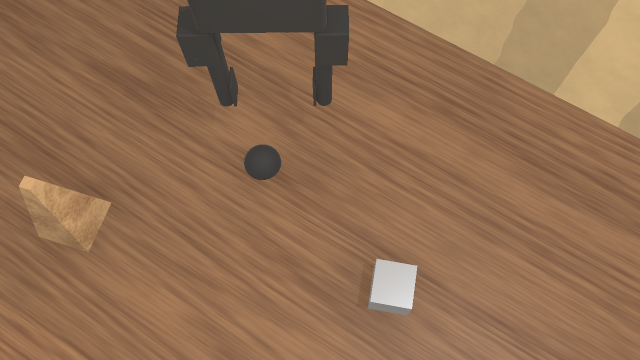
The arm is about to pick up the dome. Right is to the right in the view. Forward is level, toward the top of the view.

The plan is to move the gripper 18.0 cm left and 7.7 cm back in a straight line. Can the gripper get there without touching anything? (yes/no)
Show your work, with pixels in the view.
Path of the gripper's tip: (275, 96) to (51, 180)
Height above the table: 8.2 cm to 8.2 cm
After 16.6 cm, a finger hits the pyramid at (32, 178).
Answer: no
